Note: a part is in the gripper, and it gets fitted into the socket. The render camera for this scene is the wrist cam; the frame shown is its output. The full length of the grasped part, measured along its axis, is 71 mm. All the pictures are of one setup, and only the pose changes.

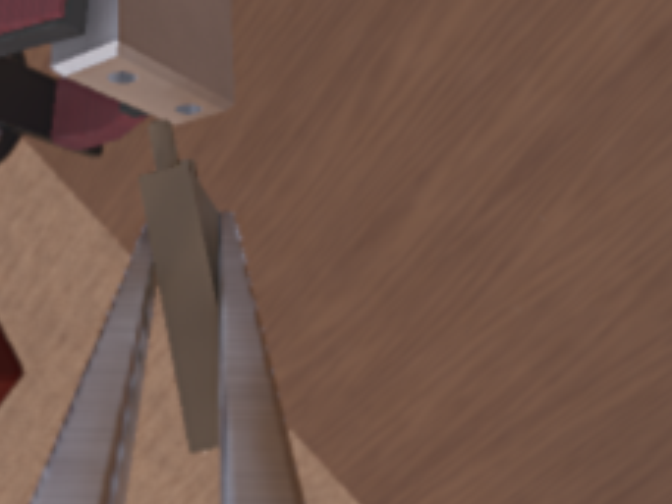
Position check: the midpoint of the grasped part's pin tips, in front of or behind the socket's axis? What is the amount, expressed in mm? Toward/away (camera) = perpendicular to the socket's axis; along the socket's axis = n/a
behind, 6.9 mm

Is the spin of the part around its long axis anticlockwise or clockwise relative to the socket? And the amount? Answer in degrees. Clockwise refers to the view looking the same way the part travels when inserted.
clockwise, 24 degrees
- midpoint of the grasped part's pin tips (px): (172, 144)
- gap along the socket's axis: 9.8 mm

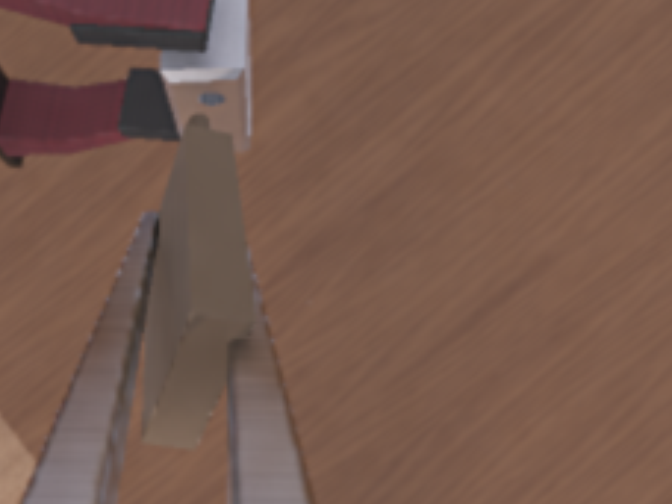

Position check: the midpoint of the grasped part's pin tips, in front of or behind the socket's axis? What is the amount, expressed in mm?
behind, 0.9 mm

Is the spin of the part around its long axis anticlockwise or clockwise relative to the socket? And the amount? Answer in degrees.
clockwise, 22 degrees
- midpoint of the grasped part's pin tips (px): (186, 161)
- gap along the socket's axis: 10.8 mm

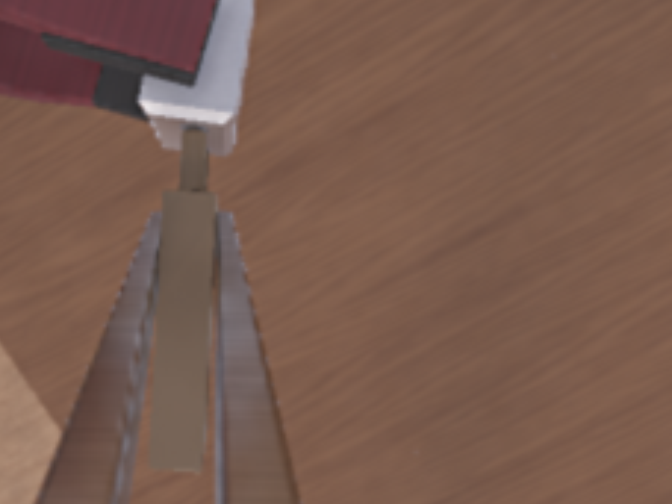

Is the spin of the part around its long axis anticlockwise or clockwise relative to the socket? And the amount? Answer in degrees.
0 degrees
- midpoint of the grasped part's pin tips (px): (196, 141)
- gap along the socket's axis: 0.4 mm

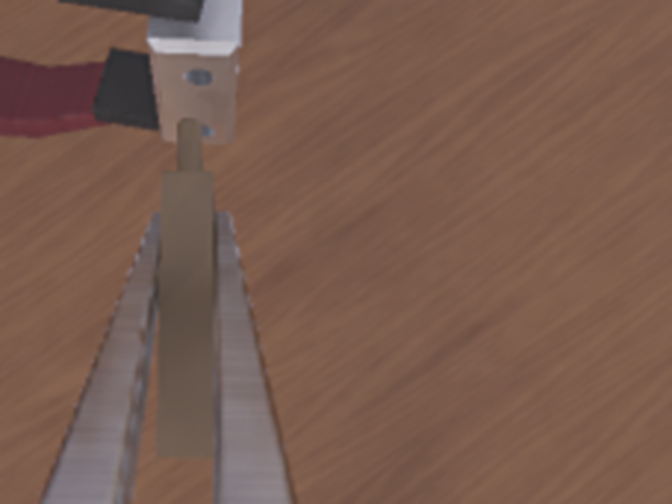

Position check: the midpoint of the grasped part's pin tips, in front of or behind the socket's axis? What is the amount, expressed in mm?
behind, 3.8 mm

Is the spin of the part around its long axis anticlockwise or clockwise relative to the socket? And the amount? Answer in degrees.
0 degrees
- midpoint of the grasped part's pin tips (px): (191, 141)
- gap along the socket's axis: 7.6 mm

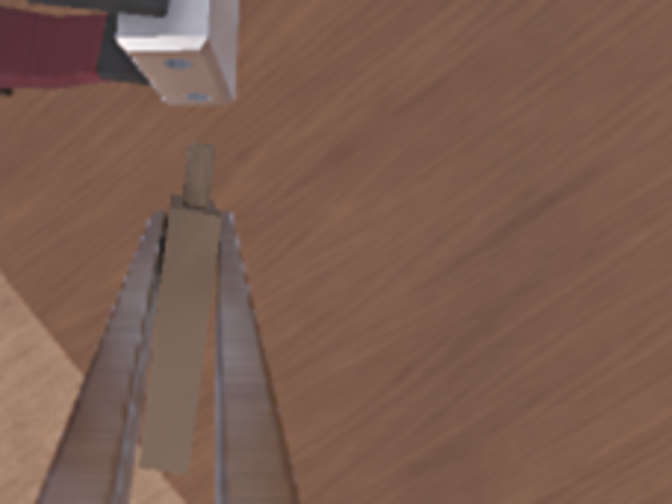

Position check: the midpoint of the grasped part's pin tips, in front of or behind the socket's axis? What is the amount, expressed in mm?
in front, 4.8 mm

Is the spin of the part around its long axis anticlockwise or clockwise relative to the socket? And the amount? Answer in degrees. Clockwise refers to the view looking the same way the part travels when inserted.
clockwise, 13 degrees
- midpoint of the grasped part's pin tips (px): (201, 143)
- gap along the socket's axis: 15.9 mm

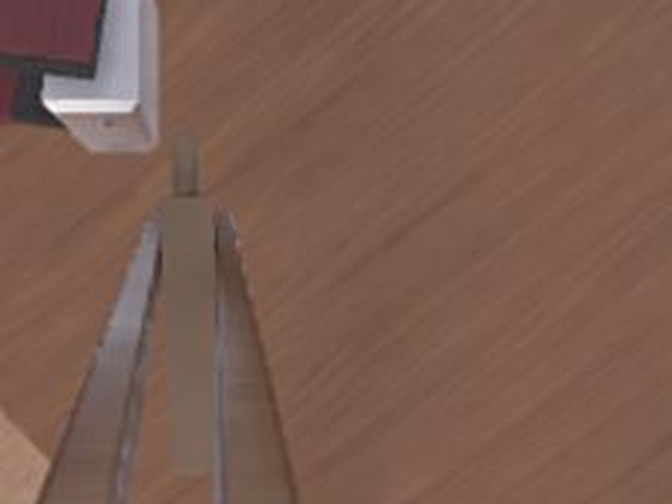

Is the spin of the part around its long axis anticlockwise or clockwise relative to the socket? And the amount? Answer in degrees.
0 degrees
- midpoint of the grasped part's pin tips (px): (185, 141)
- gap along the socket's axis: 1.3 mm

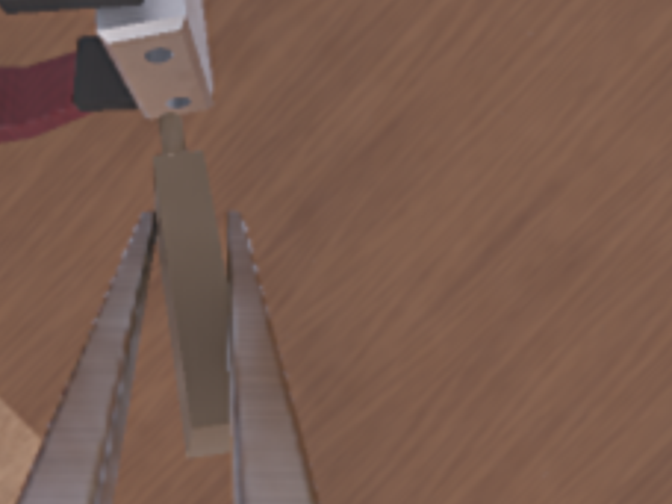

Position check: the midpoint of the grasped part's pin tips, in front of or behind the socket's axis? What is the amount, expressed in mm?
behind, 7.2 mm

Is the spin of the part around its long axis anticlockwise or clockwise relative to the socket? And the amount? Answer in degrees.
clockwise, 12 degrees
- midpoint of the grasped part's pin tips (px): (169, 146)
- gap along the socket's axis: 13.8 mm

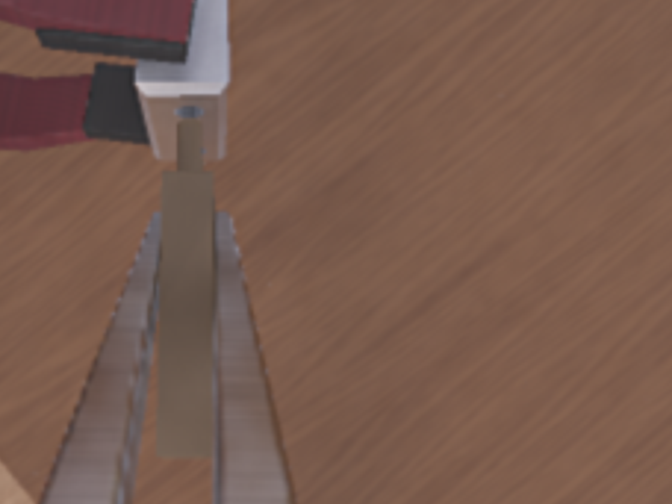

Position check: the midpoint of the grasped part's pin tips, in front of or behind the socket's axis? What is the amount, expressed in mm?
0.0 mm

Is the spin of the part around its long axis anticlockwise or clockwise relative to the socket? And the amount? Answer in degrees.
0 degrees
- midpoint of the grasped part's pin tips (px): (191, 141)
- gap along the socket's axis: 2.2 mm
